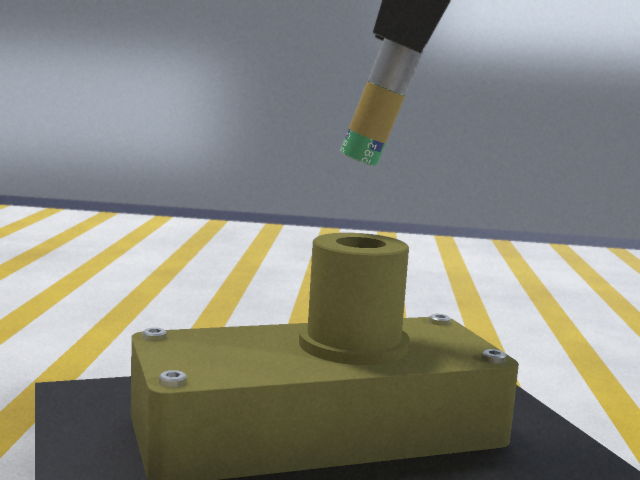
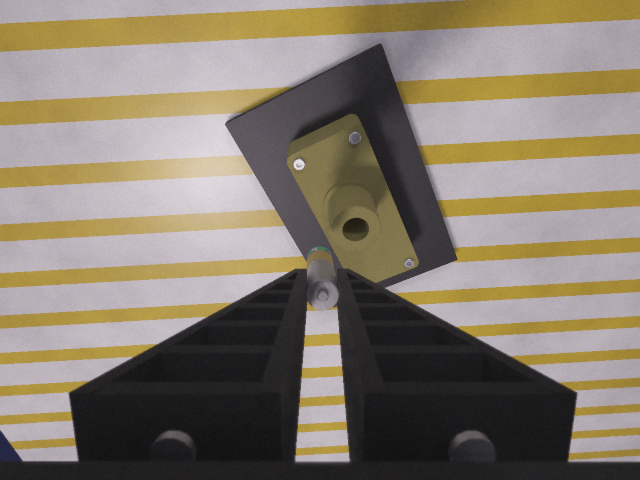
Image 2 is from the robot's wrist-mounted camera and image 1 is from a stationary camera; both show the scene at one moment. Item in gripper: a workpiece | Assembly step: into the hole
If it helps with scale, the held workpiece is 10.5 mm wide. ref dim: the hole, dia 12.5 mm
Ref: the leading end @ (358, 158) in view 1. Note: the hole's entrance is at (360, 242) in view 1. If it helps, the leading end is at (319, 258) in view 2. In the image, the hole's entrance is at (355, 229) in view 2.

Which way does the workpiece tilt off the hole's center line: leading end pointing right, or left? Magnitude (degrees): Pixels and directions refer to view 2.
2° left
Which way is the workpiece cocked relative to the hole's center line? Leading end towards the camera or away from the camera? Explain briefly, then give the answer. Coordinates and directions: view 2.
If it were straight, the workpiece would be seen about 33° from end-on
It's seen about 16° from end-on
Its back end leans 33 - 16 = 17° towards the camera, so its leading end points away from the camera
=> away
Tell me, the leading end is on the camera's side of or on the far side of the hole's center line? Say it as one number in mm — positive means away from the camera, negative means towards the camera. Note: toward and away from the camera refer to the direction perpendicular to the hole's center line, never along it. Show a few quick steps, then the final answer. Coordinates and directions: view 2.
View 2: leading end at (319, 258), hole at (355, 229)
View 1: leading end at (358, 158), hole at (360, 242)
Let g be the gap along the axis, d the offset away from view 2's camera, and s the offset to the right in view 2
s ≈ -17.6 mm
In view 2 it looks 8.4 mm out along the axis: 0.5 g + 0.86 d + 0.08 s = 8.4
In view 1 it looks 21.9 mm out along the axis: 0.98 g - 0.02 d - 0.21 s = 21.9
Solving: g = 18.6 mm, d = 0.6 mm
=> +0.6
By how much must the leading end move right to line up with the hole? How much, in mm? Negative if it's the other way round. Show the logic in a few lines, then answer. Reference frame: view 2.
Leading end at (319, 258), hole at (355, 229)
Gap along the axis ≈ 18.6 mm
Pushed straight in, it lands at (318, 236)
Its miss has a component of 38.2 px left
Scale that way ≈ 2.16 px/mm
Offset = 38.2 / 2.16 = 17.7 mm
=> +17.7
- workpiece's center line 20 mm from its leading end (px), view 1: (387, 86)
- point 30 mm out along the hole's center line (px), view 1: (369, 120)
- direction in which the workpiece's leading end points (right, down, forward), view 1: [-0.36, 0.91, 0.22]
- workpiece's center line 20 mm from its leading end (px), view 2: (320, 272)
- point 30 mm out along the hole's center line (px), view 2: (364, 266)
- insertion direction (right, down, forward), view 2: [-0.04, -0.51, 0.86]
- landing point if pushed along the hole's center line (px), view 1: (353, 228)
